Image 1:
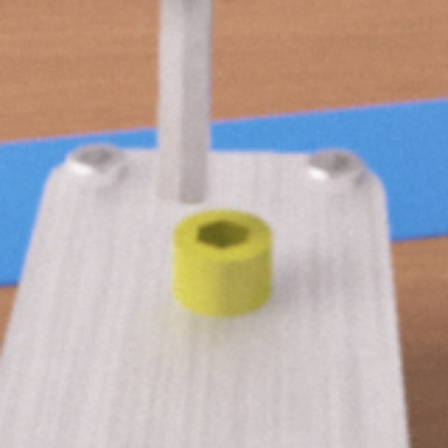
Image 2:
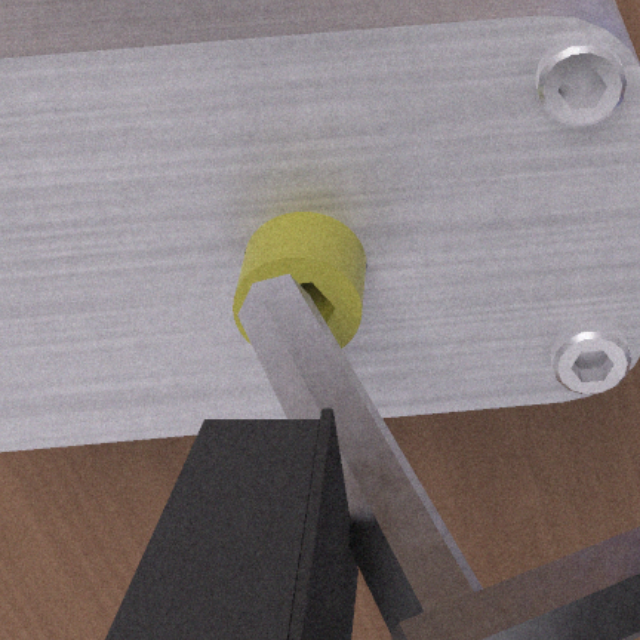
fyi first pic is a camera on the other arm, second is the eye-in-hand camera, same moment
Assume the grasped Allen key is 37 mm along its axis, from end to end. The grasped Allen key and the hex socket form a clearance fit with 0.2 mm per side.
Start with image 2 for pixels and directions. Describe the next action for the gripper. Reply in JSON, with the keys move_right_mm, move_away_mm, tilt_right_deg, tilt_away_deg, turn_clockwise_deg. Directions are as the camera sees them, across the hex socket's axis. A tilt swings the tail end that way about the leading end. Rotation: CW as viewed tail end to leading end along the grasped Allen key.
{"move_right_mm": 1.9, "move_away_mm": 3.5, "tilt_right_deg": -22, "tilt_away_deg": 7, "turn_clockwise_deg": -3}
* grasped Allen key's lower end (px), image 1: [182, 201]
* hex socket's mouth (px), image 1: [222, 234]
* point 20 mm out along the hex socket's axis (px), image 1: [224, 51]
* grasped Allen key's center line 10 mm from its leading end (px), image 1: [184, 99]
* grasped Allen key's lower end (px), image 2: [272, 303]
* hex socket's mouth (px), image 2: [297, 310]
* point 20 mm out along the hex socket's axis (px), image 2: [265, 502]
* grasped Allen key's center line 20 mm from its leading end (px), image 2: [366, 477]
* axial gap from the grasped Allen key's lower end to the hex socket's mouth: 4.2 mm
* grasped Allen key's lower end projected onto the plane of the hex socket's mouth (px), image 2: [279, 270]
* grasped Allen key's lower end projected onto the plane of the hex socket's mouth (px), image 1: [182, 237]

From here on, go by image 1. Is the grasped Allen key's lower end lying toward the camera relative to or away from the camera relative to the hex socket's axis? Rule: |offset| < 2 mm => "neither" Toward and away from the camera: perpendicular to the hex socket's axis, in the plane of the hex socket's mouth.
neither

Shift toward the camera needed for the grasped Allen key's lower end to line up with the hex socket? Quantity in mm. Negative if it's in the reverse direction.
-0.7

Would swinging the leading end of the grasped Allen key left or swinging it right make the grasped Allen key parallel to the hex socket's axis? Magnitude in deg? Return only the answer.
right, 1 degree
